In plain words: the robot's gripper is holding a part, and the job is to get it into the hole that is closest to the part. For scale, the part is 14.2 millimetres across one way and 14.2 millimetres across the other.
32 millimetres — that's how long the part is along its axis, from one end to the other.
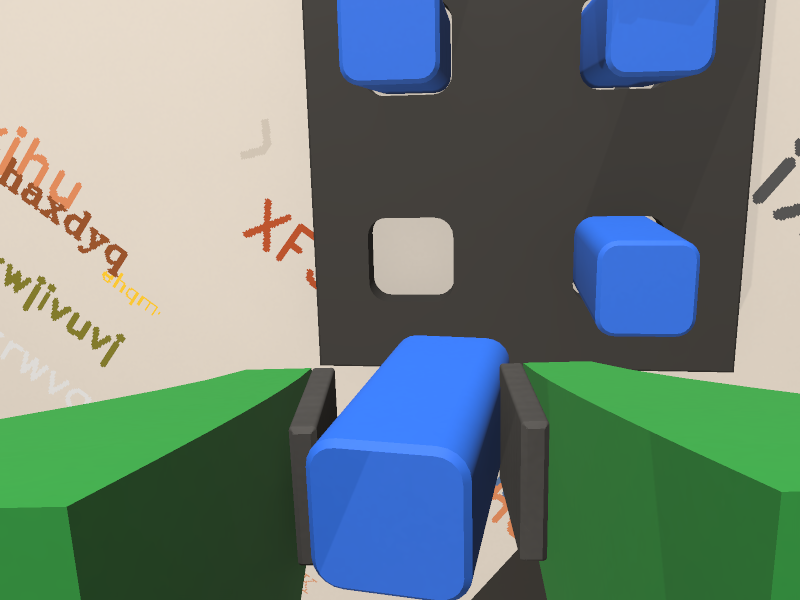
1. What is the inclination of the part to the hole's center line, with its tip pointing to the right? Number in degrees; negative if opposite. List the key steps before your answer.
Tip at x=452, y=389
30 mm back along its center line: x=392, y=511
If it were straight, that would be at x=436, y=516
The difference has a component of 44.2 px to the left
At about 11.7 px/mm, that's 44.2 / 11.7 = 3.8 mm
Its rear end leans asin(3.8 / 30) = 7° that way, so its tip points to the right
Answer: 7
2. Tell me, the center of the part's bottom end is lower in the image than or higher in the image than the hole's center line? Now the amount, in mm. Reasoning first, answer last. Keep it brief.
Tip at x=452, y=389, hole at x=410, y=260
Gap along the axis ≈ 41.8 mm
Pushed straight in, it lands at x=463, y=307
Its miss has a component of 45.6 px toward the bottom of the picture
Scale that way ≈ 5.39 px/mm
Offset = 45.6 / 5.39 = 8.5 mm
Answer: 8.5 mm lower
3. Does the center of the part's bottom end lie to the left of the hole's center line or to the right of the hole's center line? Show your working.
Tip at x=452, y=389, hole at x=410, y=260
Gap along the axis ≈ 41.8 mm
Pushed straight in, it lands at x=463, y=307
Its miss has a component of 53.4 px to the right
Scale that way ≈ 5.51 px/mm
Offset = 53.4 / 5.51 = 9.7 mm
Answer: Right
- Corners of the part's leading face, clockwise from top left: x=401, y=337, x=505, y=342, x=504, y=441, x=404, y=434
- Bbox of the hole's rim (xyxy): [367, 217, 453, 301]
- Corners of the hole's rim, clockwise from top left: x=367, y=218, x=453, y=217, x=453, y=301, x=369, y=301
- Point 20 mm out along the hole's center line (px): x=397, y=284
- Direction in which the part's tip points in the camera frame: [0.24, -0.22, 0.95]
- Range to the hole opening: 12.9 cm
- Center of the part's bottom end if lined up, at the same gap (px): x=375, y=322
